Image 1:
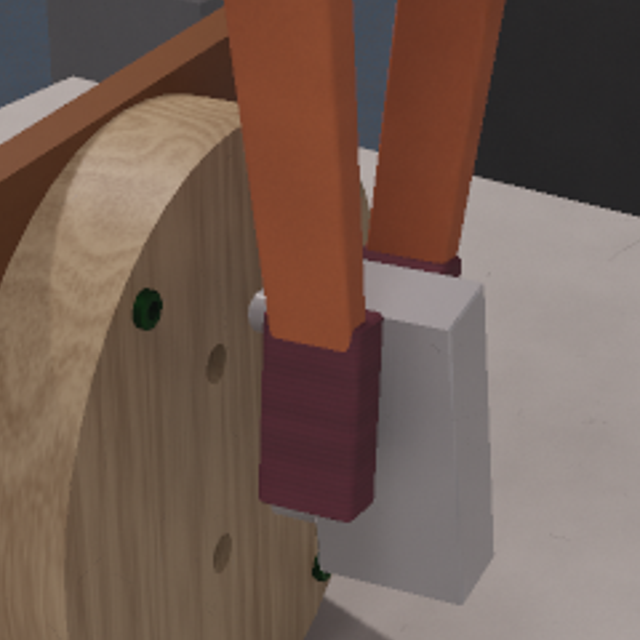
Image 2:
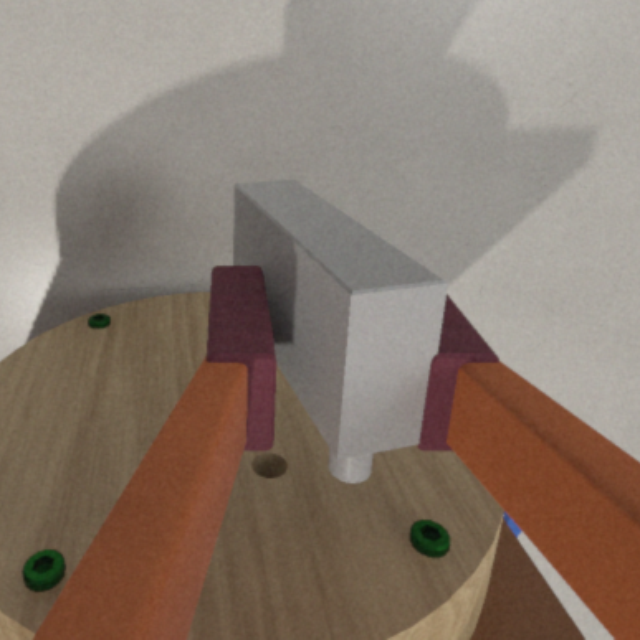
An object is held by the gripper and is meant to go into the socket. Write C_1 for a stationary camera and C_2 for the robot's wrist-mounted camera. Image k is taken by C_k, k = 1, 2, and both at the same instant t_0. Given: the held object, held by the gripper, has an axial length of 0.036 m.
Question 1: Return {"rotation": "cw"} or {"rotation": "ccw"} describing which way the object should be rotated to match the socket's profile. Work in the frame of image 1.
{"rotation": "cw"}
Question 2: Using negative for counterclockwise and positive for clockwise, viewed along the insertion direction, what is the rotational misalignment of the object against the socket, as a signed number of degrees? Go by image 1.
-9°
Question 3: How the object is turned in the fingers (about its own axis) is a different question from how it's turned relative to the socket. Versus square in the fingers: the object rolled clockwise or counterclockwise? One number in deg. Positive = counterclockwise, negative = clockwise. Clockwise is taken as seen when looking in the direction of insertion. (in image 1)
+15
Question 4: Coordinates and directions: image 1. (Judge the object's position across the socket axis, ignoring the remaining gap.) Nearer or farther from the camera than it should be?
nearer
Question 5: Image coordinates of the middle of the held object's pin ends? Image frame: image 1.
[267, 404]
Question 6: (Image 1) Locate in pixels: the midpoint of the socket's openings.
[219, 461]
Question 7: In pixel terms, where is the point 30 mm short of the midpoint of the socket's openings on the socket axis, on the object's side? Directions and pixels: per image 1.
[380, 498]
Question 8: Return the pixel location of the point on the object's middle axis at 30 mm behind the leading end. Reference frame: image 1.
[437, 442]
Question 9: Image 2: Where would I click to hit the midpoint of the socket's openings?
[255, 406]
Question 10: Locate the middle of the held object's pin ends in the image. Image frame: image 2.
[305, 402]
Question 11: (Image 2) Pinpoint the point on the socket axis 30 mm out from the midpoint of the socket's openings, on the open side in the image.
[258, 283]
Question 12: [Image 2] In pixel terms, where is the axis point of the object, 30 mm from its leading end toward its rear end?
[314, 254]
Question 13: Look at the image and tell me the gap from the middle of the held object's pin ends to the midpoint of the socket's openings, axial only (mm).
12.8 mm
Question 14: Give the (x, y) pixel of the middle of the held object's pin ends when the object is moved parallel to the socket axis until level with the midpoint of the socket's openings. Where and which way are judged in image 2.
[302, 457]
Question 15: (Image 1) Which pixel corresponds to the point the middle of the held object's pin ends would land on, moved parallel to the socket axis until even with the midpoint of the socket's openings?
[197, 389]
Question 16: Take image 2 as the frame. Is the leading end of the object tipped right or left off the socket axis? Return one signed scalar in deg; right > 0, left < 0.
0
